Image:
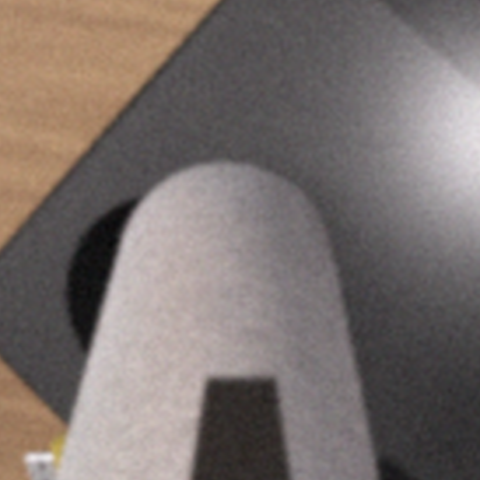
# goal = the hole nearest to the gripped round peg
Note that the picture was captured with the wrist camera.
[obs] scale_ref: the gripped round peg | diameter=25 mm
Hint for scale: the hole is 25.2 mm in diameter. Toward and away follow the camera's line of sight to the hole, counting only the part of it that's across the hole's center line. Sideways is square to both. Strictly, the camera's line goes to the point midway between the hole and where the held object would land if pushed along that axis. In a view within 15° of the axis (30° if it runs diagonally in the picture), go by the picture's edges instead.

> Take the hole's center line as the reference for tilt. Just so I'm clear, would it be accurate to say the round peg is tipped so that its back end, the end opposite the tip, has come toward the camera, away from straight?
Yes
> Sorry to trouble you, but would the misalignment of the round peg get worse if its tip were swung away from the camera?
Yes
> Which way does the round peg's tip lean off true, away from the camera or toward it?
Away
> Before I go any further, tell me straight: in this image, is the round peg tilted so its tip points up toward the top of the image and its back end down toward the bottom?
Yes
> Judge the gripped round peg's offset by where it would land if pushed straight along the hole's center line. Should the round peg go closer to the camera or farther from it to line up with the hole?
Farther
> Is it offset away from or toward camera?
Toward
